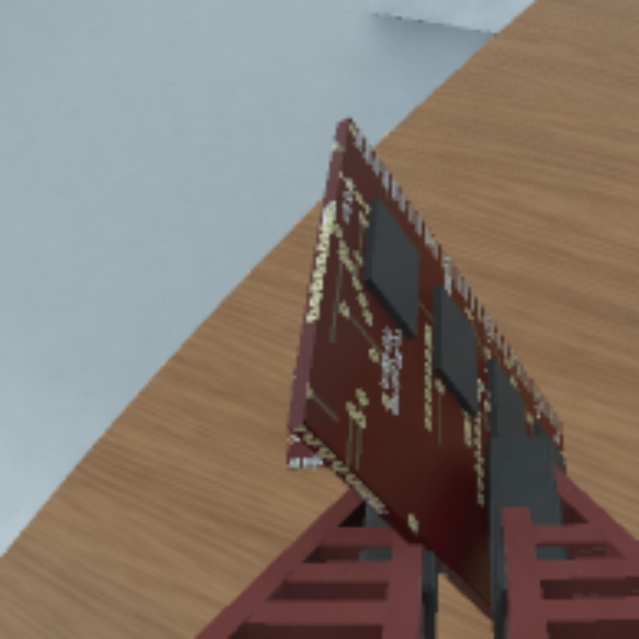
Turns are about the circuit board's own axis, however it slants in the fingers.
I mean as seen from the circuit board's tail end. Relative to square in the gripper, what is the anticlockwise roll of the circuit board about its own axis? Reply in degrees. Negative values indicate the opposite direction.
27.2
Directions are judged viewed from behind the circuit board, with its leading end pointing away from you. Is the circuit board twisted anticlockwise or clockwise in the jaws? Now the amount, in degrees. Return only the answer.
27.2 deg anticlockwise
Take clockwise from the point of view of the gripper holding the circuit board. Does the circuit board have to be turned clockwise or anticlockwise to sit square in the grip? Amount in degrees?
27.2 deg clockwise
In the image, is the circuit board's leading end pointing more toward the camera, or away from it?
away
